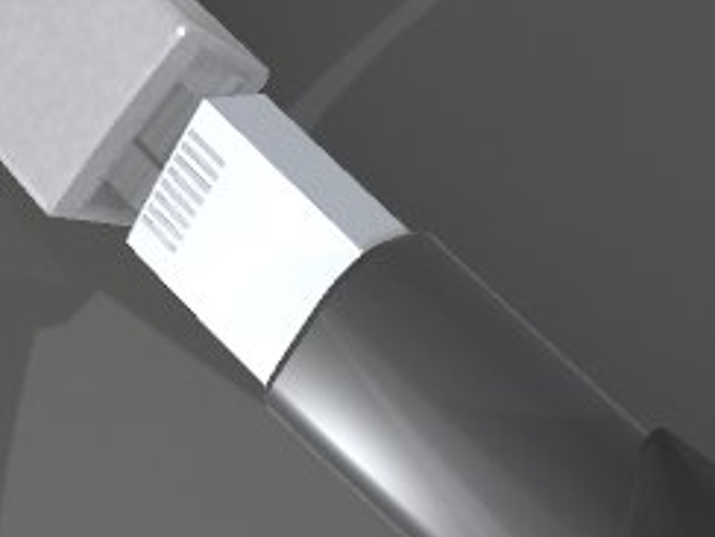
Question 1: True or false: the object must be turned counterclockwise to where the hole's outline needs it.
False

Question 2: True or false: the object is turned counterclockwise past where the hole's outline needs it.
True

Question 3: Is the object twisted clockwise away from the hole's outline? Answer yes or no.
No
